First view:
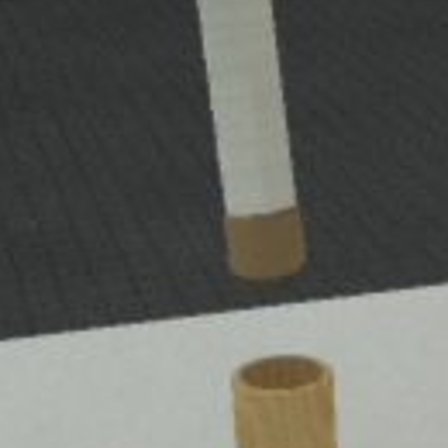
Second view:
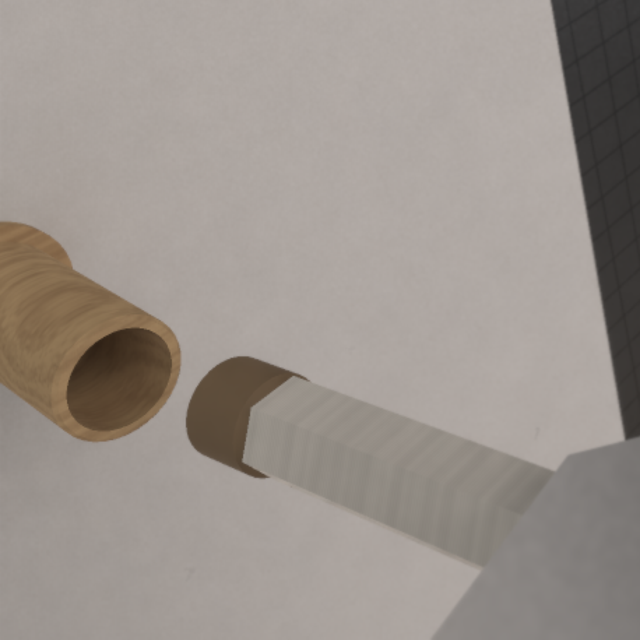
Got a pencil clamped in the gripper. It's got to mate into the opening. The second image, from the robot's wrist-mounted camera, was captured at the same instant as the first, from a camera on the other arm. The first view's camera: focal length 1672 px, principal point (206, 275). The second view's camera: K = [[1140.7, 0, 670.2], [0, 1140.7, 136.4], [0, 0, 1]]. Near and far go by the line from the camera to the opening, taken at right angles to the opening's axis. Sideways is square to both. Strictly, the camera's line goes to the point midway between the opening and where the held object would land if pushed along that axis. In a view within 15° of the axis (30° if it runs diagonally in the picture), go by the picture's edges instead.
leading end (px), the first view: (269, 270)
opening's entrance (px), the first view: (281, 373)
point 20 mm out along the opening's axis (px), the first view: (273, 238)
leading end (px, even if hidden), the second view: (224, 404)
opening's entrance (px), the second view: (121, 379)
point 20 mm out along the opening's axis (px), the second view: (228, 450)
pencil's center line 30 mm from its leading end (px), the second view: (441, 491)
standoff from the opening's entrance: 14.1 mm
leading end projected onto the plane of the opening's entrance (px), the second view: (150, 357)
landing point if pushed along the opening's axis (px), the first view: (274, 363)
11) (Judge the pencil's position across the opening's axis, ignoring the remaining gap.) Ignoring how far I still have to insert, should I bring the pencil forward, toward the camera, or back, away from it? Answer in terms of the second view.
I should bring it forward.
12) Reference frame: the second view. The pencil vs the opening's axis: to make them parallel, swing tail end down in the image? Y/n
yes
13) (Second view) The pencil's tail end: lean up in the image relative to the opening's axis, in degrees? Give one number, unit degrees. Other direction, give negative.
7
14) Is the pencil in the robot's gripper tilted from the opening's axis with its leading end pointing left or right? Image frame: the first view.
right
